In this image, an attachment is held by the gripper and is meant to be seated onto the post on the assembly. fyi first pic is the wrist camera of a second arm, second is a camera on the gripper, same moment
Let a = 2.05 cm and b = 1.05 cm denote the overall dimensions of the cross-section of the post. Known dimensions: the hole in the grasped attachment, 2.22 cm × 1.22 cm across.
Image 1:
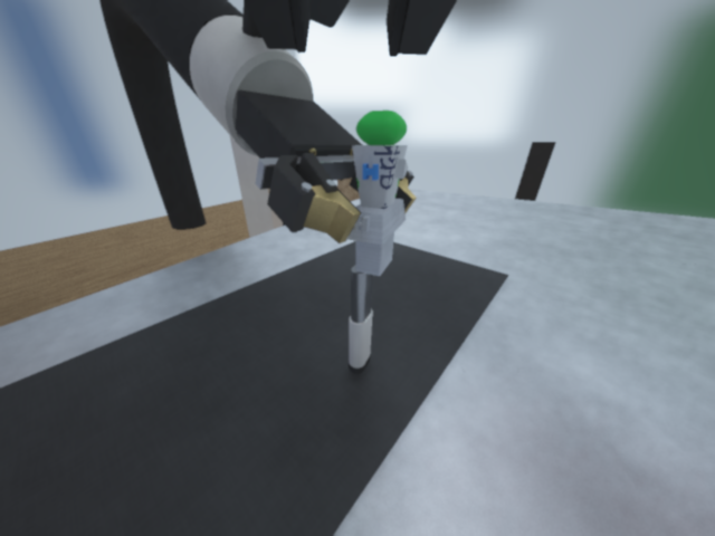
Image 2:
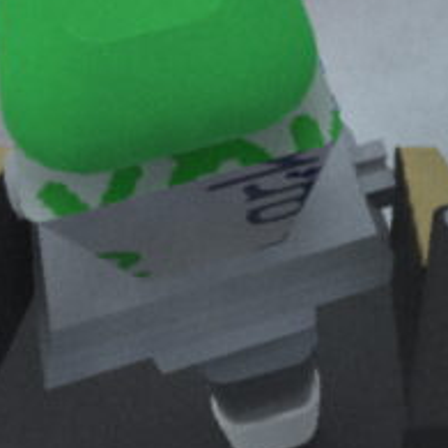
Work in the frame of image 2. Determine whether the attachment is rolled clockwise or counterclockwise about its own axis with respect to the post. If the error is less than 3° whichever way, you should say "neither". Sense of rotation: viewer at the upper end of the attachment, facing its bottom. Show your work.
Across its bottom, its midline runs from x=151, y=325 to x=303, y=279
Matched to the post, that would run from x=151, y=322 to x=304, y=282
So it's rolled about 2° counterclockwise
Answer: neither
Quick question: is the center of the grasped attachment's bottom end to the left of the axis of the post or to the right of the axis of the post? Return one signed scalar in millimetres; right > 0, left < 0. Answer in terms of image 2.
-2.8
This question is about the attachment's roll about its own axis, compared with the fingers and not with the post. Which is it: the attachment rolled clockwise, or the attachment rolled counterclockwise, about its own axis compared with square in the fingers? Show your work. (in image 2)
Across its bottom, its midline runs from x=151, y=325 to x=303, y=279
Square in the fingers, that would run from x=150, y=302 to x=306, y=302
So it's rolled about 17° counterclockwise
Answer: counterclockwise
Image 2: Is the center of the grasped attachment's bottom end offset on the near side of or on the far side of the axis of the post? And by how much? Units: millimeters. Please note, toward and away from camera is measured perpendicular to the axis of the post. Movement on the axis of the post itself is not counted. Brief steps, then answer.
Image 2: bottom at x=228, y=302, post at x=255, y=341
Image 1: bottom at x=374, y=265, post at x=362, y=266
Let g be the gap along the axis, d the offset away from image 2's camera, and s the offset to the right in image 2
s ≈ -2.8 mm
In image 2 it looks 7.1 mm out along the axis: 0.25 g + 0.97 d + 0.04 s = 7.1
In image 1 it looks 1.1 mm out along the axis: 0.89 g - 0.17 d - 0.42 s = 1.1
Solving: g = 1.3 mm, d = 7.1 mm
Answer: far side, 7.1 mm
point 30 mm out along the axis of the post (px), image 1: x=363, y=221
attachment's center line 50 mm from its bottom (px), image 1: x=379, y=184
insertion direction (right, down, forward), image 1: [0.00, 0.88, 0.47]
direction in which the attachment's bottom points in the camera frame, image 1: [0.00, 0.88, 0.47]
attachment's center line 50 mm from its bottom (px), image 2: x=192, y=171
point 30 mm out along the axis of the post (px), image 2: x=243, y=283
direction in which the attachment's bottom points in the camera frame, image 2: [-0.02, 0.54, 0.84]
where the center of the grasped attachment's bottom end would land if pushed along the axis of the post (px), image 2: x=229, y=304
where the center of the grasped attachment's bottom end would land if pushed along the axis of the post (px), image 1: x=374, y=266
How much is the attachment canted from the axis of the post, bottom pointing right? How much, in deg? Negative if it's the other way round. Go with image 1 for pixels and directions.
0
